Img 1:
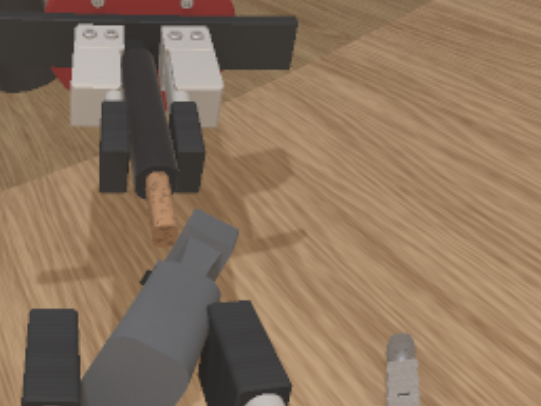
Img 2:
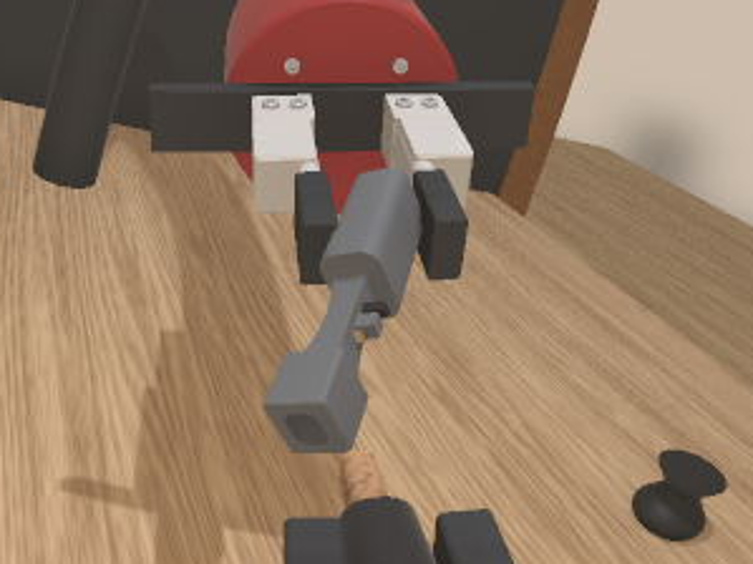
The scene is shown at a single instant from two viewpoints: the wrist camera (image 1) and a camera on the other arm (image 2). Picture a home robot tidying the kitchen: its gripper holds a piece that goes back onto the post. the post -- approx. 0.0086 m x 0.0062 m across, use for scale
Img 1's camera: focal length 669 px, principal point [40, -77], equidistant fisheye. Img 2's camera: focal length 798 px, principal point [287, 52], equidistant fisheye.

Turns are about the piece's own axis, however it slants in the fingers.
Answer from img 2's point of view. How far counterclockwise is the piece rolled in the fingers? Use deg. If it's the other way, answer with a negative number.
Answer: 26
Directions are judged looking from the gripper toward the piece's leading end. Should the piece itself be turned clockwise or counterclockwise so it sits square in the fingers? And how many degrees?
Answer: counterclockwise, 26 degrees
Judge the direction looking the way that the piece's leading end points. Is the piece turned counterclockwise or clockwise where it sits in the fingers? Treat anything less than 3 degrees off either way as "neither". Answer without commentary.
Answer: clockwise
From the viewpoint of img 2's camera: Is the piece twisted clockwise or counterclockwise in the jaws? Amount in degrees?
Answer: counterclockwise, 26 degrees
